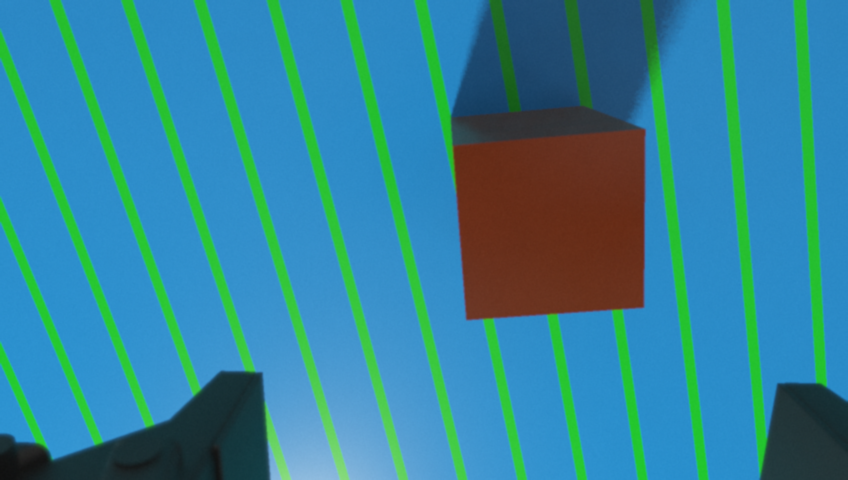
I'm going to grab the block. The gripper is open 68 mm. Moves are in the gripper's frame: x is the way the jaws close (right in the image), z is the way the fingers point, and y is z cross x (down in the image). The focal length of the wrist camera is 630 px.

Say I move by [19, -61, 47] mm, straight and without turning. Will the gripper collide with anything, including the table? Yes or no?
No

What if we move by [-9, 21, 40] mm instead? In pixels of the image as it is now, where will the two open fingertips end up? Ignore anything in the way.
[281, 417] and [607, 425]

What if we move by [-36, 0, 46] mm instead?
[159, 310] and [481, 316]

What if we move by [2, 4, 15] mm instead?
[305, 407] and [724, 416]
